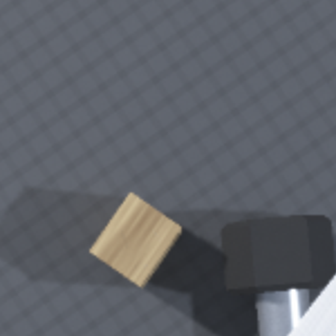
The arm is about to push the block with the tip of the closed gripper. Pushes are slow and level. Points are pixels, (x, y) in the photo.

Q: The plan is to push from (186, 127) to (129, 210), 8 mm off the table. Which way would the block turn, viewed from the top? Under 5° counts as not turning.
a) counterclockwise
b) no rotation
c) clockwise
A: a
